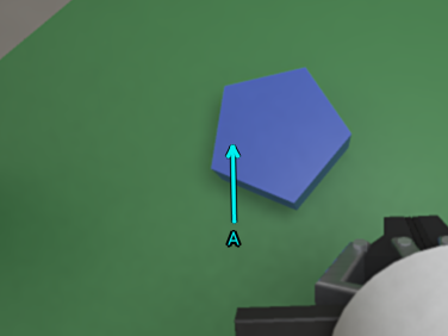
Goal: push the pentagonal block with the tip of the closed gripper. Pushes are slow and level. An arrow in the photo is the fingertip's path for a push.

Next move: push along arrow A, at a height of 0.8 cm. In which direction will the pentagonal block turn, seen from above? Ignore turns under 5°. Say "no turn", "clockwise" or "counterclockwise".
clockwise
